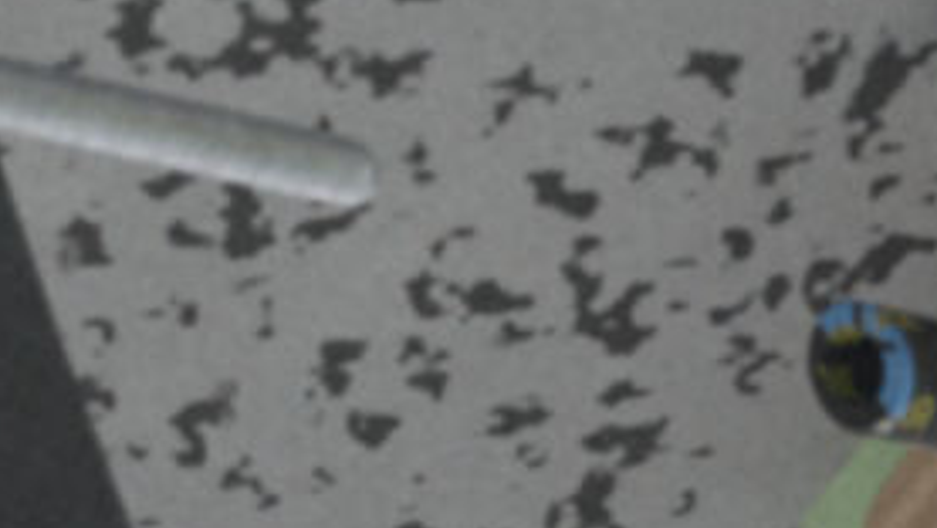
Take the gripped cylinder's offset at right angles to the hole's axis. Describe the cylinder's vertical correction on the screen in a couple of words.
Move it down
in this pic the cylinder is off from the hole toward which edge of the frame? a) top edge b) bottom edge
a
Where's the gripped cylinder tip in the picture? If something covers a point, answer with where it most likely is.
(372, 176)
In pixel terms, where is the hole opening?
(853, 365)
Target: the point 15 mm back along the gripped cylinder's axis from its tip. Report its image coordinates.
(167, 130)
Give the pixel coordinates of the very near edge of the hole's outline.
(886, 374)
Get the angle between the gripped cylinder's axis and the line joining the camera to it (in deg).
58
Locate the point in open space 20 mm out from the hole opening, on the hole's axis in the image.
(612, 313)
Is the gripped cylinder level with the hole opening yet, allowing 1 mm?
no
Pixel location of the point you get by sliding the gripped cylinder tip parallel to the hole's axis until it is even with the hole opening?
(856, 287)
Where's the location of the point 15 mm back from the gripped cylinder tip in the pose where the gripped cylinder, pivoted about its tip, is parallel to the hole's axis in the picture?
(167, 129)
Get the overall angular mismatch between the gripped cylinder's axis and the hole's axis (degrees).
0
